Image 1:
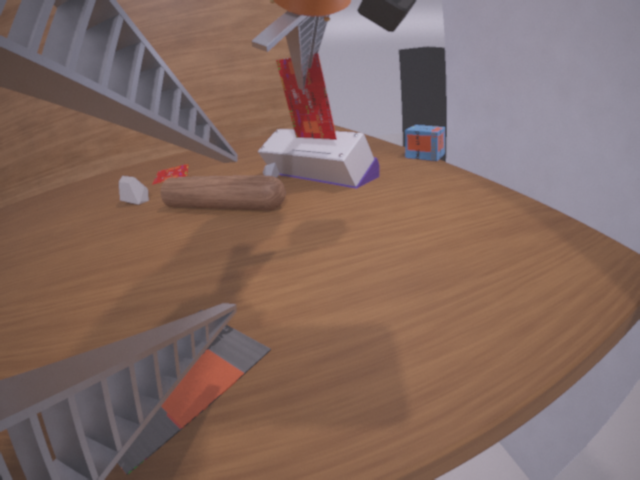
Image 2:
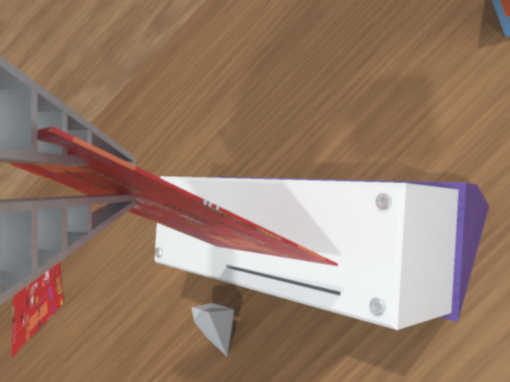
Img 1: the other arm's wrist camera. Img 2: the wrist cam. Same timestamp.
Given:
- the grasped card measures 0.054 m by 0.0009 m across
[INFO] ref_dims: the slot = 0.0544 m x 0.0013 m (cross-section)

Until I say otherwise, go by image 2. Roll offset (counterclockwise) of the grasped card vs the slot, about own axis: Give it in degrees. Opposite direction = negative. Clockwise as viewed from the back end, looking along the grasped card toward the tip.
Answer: 1.2

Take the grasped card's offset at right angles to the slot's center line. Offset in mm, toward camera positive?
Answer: 7.5 mm

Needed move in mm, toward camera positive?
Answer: -7.5 mm

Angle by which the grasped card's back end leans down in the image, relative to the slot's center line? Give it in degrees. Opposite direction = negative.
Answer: -18.1

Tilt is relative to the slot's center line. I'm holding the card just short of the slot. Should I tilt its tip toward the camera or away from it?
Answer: Toward the camera.

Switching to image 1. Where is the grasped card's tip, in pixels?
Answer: [315, 138]

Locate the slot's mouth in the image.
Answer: [310, 151]

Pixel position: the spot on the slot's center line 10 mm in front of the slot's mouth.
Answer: [306, 144]

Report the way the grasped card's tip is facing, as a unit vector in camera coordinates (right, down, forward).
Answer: [0.21, 0.79, 0.58]

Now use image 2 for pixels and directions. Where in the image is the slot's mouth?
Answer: [276, 278]

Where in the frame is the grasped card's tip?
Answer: [270, 254]

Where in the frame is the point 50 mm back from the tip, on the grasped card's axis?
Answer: [144, 200]

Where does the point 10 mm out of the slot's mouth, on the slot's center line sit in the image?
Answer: [255, 280]

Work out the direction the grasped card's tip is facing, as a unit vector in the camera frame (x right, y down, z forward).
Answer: [0.66, 0.36, 0.66]

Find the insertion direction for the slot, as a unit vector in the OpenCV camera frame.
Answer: [0.72, 0.05, 0.69]

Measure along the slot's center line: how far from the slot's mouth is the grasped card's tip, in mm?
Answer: 9.7 mm

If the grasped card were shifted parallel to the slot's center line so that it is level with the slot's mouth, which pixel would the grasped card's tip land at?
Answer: [289, 252]

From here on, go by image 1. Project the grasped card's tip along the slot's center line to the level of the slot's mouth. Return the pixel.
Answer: [319, 145]

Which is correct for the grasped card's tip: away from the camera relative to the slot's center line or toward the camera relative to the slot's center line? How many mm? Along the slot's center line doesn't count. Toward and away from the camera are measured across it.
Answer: away, 1.6 mm
